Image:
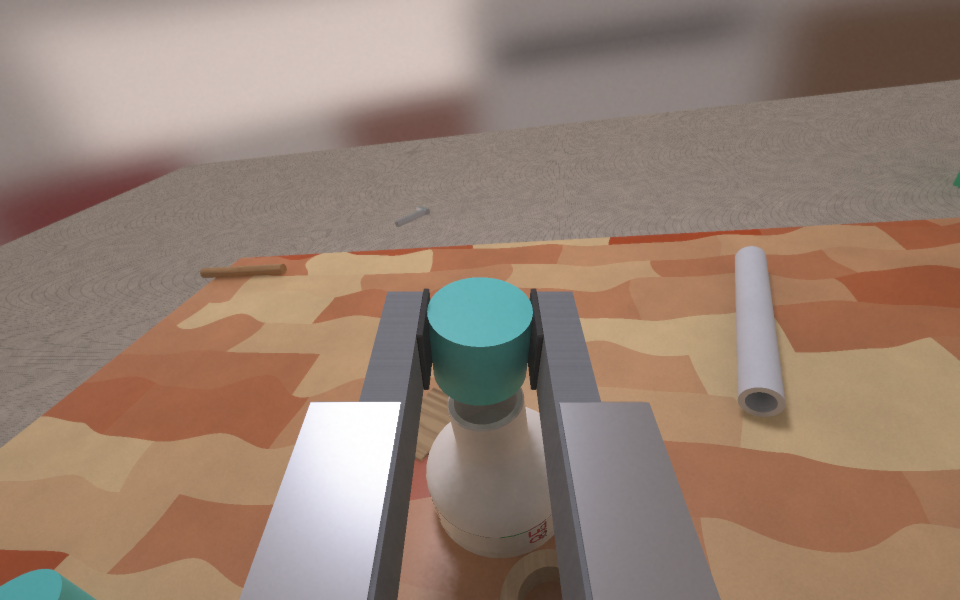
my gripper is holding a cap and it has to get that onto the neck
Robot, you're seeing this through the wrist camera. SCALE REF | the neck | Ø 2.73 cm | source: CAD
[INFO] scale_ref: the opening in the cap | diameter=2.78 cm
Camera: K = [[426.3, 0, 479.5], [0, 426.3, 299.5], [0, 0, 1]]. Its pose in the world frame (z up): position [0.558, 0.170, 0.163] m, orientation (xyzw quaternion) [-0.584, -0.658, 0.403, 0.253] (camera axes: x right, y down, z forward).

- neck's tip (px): (485, 398)
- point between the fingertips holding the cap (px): (479, 316)
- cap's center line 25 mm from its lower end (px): (480, 312)
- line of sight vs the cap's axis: 41.2°
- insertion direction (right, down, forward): [0.14, 0.83, 0.55]
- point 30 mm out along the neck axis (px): (472, 331)
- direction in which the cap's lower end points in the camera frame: [0.00, 0.77, 0.64]
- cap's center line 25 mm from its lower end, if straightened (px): (468, 307)
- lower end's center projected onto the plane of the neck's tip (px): (484, 392)
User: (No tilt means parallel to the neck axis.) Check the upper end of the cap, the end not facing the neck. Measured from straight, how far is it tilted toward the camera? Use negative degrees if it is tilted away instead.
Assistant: 7.3°
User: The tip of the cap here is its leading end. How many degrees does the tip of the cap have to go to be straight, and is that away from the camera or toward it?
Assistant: 7.3°, toward the camera
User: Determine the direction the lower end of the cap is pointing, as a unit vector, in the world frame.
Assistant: [-0.08, -0.16, -0.98]
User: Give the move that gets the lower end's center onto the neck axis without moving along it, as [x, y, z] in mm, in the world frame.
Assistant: [3.0, 0.8, 0.0]
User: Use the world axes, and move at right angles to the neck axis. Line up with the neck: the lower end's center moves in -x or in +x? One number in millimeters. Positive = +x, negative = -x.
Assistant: +3.0
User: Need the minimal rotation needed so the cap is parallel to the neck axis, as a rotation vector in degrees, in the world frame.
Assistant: [9, -5, 0]
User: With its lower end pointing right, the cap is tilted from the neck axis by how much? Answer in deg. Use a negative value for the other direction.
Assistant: -7.1
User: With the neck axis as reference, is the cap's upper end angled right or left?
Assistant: right
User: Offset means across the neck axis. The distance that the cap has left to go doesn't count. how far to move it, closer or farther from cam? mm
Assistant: closer, 3.1 mm
